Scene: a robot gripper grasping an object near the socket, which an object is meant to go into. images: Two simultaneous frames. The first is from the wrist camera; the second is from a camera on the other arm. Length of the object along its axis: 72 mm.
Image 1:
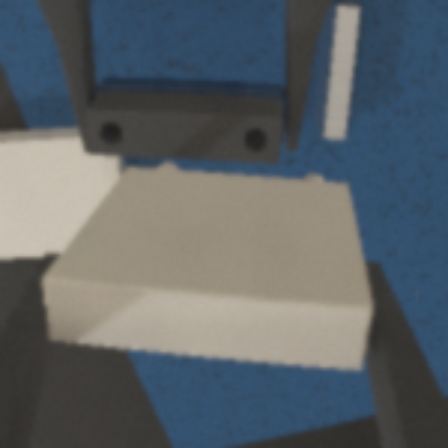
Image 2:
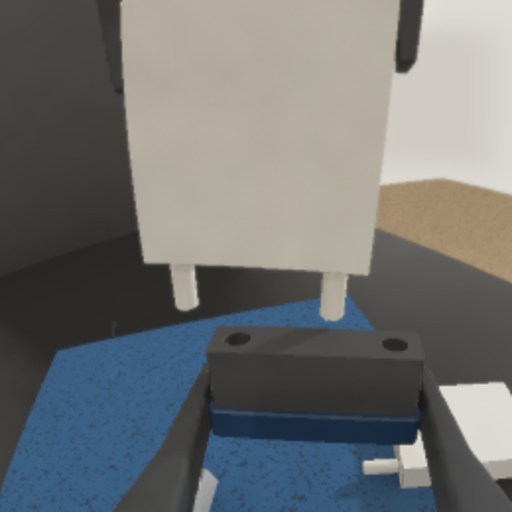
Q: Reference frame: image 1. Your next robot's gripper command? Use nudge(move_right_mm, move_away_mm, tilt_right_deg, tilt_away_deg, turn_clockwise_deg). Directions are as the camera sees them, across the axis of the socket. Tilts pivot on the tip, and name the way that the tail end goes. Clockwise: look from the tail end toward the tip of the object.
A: nudge(-15.6, -7.3, 4, 6, 0)
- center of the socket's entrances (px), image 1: [182, 136]
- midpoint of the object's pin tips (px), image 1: [240, 178]
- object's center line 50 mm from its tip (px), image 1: [218, 264]
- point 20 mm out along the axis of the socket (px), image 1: [173, 169]
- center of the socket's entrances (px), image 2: [315, 341]
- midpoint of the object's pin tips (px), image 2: [257, 310]
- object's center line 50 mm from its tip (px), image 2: [256, 97]
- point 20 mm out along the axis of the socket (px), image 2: [316, 256]
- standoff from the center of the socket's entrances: 2.7 mm
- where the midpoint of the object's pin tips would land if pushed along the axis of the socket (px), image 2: [258, 320]
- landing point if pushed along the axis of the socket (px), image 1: [240, 173]
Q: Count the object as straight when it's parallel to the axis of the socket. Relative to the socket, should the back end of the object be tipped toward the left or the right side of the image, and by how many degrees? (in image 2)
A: Toward the left side, 2 degrees
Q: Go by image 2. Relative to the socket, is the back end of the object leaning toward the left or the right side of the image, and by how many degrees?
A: Toward the right side, 2 degrees
